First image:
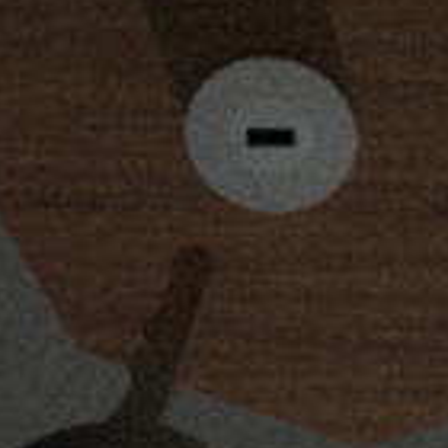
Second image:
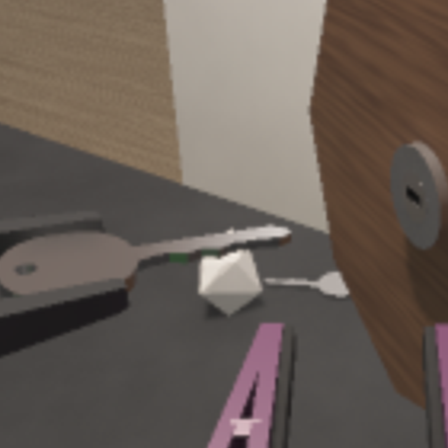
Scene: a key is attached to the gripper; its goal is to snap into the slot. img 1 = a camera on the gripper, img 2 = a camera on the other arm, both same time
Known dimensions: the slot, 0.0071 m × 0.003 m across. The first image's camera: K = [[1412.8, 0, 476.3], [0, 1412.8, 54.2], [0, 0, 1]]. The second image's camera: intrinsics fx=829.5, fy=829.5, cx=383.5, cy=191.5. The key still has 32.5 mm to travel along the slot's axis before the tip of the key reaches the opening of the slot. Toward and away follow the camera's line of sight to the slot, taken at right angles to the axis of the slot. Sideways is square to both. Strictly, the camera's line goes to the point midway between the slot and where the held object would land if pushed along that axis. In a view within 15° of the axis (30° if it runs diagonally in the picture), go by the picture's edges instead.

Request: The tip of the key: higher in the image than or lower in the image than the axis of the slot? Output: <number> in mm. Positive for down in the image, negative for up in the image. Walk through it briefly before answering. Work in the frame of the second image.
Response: Tip at (288,235), slot at (413,196)
Gap along the axis ≈ 32.5 mm
Pushed straight in, it lands at (423,205)
Its miss has a component of 10.7 px down in the image
Scale that way ≈ 4.34 px/mm
Offset = 10.7 / 4.34 = 2.5 mm
So: 2.5
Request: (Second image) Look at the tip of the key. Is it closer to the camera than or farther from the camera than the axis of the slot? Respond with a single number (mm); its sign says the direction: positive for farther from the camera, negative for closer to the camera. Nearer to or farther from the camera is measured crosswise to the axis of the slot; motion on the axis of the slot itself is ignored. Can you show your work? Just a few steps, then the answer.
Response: The second image: tip at (288,235), slot at (413,196)
The first image: tip at (195,252), slot at (271,137)
Let g be the gap along the axis, d the offset away from the second image's camera, and s the offset downward in the second image
s ≈ 2.5 mm
In the second image it looks 27.7 mm out along the axis: 0.9 g + 0.43 d = 27.7
In the first image it looks 16.2 mm out along the axis: 0.46 g - 0.68 d - 0.57 s = 16.2
Solving: g = 32.6 mm, d = -3.9 mm
So: -3.9
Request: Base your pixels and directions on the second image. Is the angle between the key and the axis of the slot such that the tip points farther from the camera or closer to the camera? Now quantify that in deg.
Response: Farther, 4 degrees
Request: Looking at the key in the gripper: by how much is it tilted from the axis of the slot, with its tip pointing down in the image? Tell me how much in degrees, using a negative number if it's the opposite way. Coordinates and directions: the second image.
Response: 3
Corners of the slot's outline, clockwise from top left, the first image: (245,127), (295,128), (295,146), (247,146)
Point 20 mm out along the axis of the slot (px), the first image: (248,204)
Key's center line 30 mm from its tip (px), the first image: (133,420)
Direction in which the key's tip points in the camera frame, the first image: [0.04, -0.46, 0.89]
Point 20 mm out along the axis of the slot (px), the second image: (334,213)
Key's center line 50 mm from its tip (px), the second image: (36,275)
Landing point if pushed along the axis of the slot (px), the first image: (239,135)
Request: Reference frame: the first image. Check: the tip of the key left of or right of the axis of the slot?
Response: Left
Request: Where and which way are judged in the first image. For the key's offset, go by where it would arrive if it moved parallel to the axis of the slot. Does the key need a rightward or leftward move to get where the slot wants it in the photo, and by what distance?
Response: Rightward, 4.3 mm
